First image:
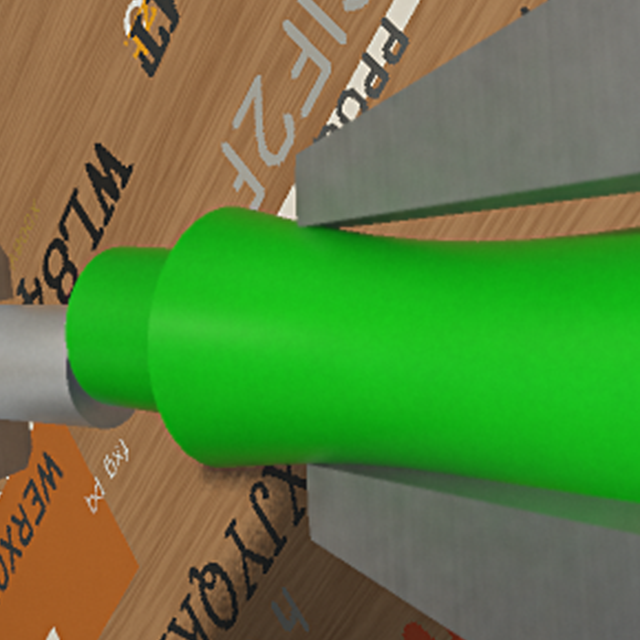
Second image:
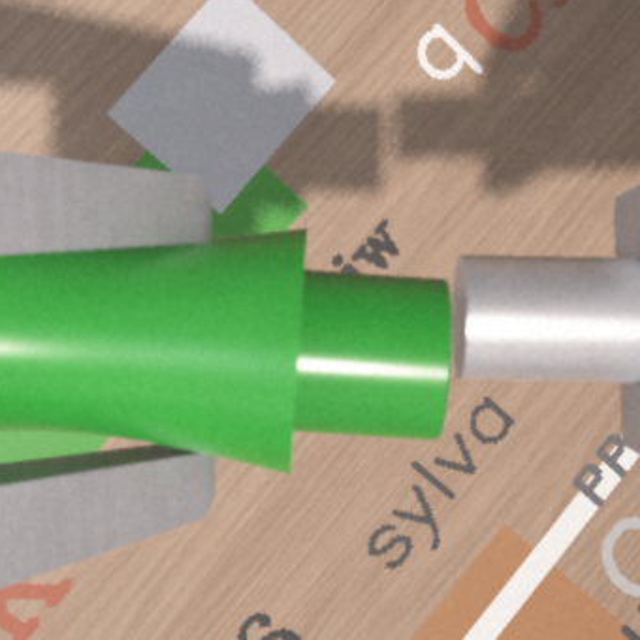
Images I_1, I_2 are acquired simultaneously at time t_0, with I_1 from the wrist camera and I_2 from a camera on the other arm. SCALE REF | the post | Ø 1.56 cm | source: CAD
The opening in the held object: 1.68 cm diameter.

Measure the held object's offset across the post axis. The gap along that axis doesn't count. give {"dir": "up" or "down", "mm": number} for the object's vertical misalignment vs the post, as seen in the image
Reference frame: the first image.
{"dir": "up", "mm": 5.3}
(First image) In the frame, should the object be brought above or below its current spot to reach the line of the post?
Below
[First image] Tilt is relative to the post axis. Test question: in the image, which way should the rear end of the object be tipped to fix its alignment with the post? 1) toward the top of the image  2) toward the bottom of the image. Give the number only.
1
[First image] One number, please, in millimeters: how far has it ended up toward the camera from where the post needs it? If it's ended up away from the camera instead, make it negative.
+0.8 mm
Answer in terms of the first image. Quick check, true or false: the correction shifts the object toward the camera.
False
